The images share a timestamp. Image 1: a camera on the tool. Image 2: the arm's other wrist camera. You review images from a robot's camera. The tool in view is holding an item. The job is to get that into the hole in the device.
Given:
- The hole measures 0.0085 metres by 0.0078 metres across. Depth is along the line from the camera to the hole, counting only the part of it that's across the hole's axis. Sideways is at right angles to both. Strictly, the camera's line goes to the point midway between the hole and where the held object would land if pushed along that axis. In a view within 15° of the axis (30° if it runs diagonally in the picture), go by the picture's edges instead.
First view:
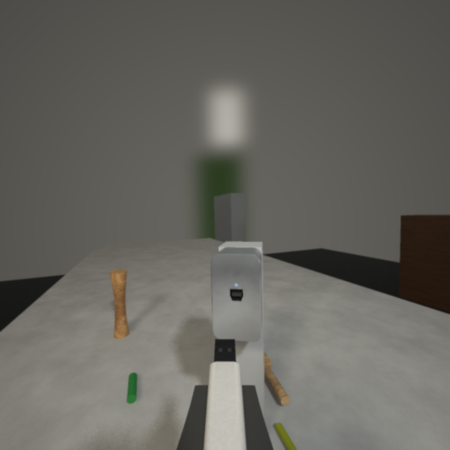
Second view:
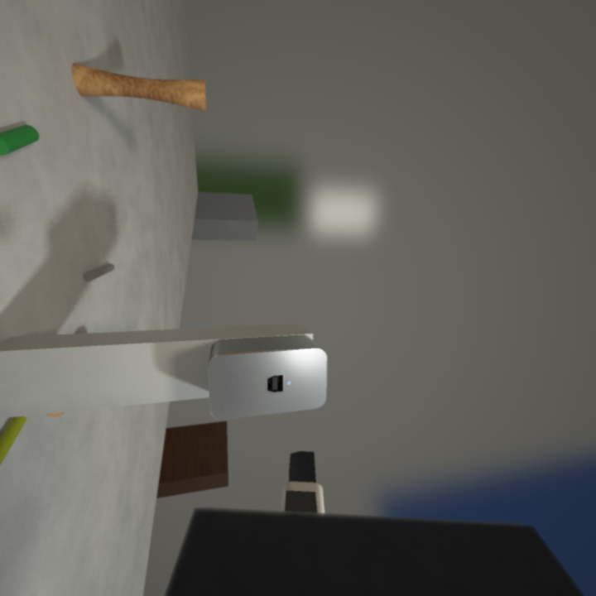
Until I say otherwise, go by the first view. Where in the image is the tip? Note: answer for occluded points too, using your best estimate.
[224, 345]
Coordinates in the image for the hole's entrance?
[236, 295]
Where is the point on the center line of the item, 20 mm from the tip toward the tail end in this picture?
[224, 394]
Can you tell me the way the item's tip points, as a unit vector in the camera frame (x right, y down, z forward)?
[0.00, -0.29, 0.96]
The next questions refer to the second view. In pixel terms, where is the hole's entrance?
[275, 383]
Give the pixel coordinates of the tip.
[301, 460]
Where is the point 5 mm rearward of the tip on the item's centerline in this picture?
[301, 474]
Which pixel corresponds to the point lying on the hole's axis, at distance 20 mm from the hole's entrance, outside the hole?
[283, 402]
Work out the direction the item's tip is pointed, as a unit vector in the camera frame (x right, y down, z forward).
[0.00, -0.29, 0.96]
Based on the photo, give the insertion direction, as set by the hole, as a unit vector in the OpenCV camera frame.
[-0.24, -0.12, 0.96]
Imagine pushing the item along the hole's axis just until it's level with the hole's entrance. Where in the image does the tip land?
[273, 389]
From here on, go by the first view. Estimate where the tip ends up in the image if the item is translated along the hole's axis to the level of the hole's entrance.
[240, 296]
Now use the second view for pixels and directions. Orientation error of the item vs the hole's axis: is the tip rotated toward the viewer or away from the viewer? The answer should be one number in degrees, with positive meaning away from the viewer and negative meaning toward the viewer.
-4.7
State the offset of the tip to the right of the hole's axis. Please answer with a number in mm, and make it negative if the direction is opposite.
-1.8
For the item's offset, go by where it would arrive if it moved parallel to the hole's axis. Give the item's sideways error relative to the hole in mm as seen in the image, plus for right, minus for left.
-1.8 mm
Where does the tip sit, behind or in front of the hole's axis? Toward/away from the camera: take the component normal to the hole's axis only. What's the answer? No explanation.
Behind
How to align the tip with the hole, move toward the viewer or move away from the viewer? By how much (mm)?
2.0 mm toward
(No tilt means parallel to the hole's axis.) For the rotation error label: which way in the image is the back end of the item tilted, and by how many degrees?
Left, 16.2°
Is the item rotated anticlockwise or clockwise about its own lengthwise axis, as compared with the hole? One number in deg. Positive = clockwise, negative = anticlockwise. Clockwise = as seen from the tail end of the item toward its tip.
2.6
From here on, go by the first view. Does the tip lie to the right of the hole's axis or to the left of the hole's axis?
Right
